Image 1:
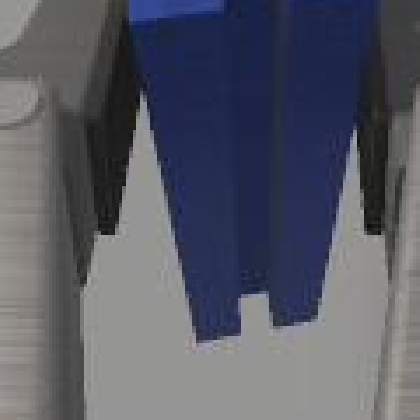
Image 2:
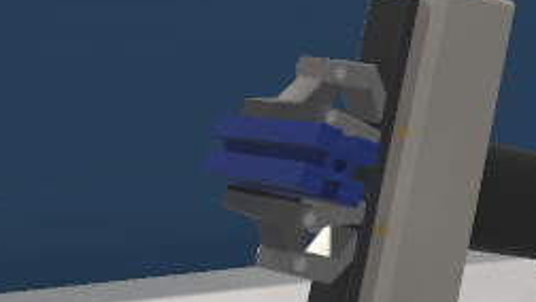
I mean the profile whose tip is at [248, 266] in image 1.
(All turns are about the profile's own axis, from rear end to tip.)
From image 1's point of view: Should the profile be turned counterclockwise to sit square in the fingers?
No

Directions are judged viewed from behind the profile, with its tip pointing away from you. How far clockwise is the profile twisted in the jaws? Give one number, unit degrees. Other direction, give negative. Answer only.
-10

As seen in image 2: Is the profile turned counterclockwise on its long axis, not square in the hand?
No
